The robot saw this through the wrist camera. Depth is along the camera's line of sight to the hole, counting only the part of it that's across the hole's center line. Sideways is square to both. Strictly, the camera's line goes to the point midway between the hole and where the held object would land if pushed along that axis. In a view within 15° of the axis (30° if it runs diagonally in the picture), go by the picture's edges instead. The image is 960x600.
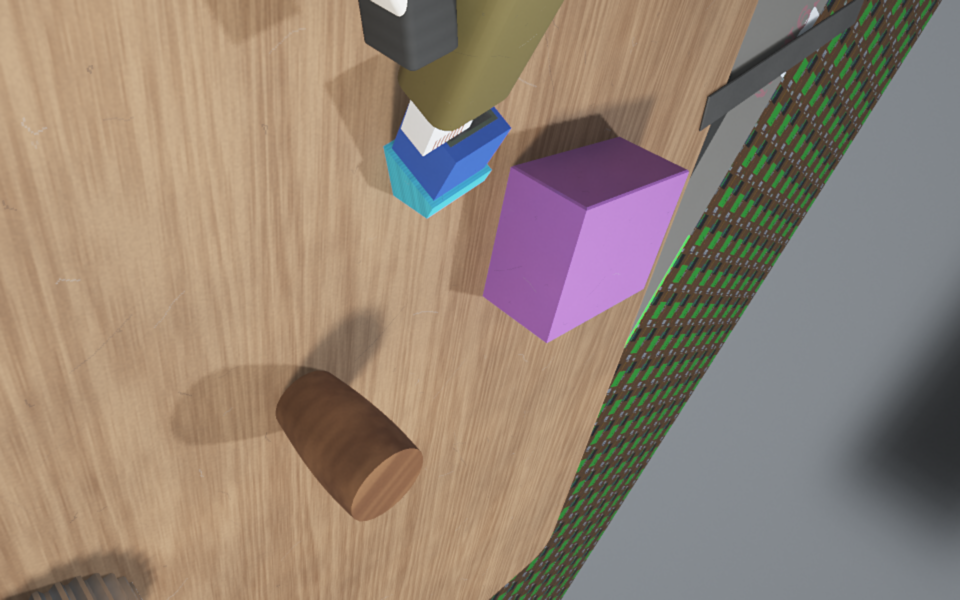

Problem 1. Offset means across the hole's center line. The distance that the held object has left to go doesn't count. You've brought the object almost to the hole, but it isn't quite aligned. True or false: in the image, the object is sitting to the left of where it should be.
True
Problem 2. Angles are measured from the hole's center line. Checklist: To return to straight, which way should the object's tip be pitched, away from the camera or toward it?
The tip should be pitched 2° toward the camera.
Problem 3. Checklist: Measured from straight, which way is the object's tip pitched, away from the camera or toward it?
The tip is pitched 2° away from the camera.
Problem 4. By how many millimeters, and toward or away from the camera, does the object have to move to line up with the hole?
14.8 mm away from the camera.
